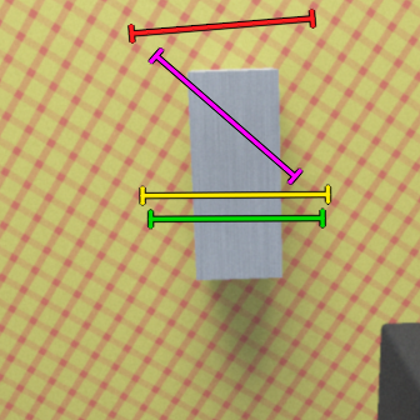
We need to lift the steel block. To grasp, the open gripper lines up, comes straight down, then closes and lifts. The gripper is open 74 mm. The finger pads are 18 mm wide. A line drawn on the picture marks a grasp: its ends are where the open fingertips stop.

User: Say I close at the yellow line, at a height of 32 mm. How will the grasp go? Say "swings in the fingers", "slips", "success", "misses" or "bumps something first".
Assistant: success
